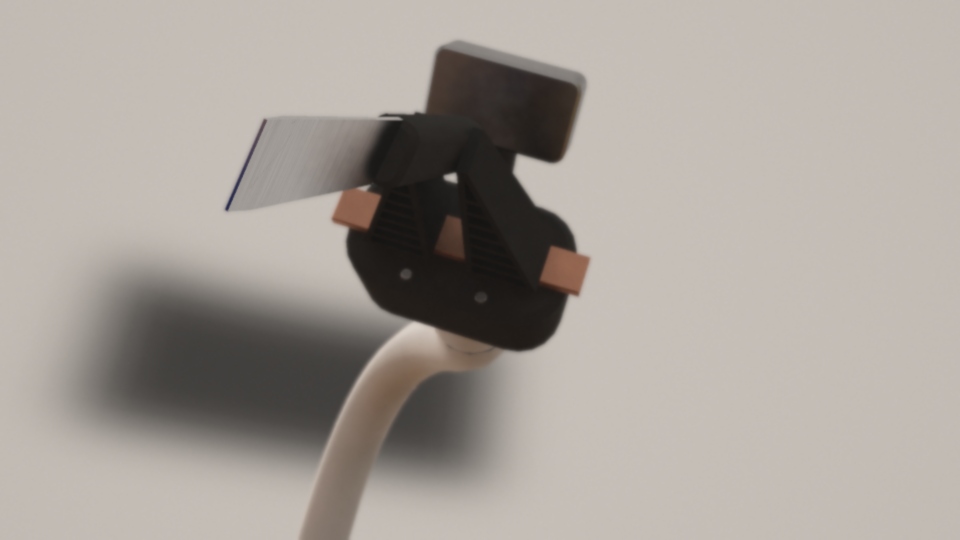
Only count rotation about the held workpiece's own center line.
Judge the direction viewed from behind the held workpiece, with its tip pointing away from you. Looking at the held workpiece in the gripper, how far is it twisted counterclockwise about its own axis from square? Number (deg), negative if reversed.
13
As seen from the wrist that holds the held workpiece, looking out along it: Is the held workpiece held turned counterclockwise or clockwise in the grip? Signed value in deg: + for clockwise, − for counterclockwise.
-13
